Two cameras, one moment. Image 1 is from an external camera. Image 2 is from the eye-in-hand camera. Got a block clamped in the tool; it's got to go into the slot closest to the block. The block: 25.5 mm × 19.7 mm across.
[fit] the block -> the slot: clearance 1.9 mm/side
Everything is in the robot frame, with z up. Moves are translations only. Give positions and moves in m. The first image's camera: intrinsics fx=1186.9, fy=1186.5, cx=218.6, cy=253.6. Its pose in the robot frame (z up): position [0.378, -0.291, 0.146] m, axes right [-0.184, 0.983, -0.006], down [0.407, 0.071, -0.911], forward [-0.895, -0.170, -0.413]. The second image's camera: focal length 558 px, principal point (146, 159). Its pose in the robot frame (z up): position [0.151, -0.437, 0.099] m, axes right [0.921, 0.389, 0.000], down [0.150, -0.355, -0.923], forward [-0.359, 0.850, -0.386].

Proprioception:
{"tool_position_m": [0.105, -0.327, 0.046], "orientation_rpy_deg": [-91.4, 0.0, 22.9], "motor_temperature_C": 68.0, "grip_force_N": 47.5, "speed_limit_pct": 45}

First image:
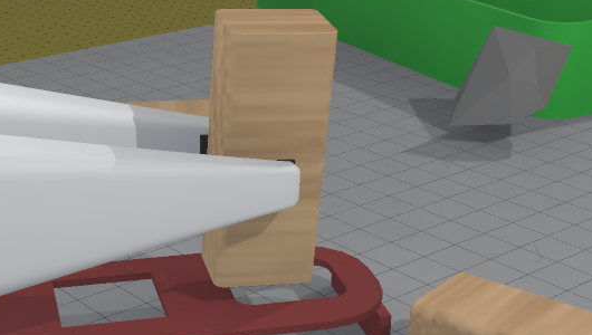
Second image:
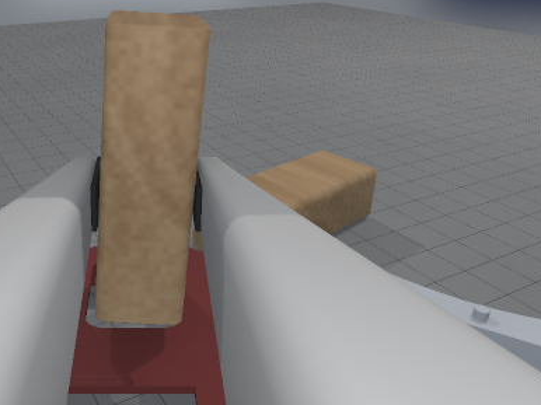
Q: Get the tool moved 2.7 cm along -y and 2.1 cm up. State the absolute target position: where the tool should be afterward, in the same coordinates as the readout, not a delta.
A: [0.105, -0.354, 0.067]

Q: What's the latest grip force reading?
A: 47.5 N
